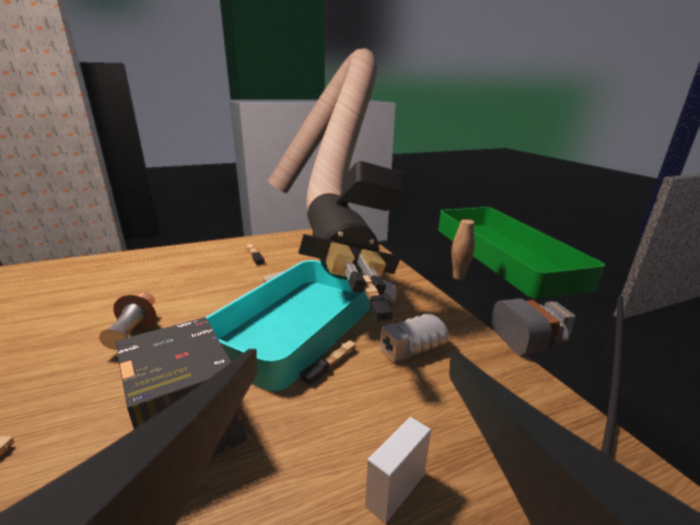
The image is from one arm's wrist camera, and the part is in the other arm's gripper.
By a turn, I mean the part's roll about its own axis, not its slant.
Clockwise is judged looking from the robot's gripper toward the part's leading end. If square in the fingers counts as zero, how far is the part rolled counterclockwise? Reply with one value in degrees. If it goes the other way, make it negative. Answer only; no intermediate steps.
-17
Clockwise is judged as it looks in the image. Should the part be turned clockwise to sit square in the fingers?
Yes
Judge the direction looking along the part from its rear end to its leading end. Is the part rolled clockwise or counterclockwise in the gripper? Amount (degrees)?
Clockwise, 17°
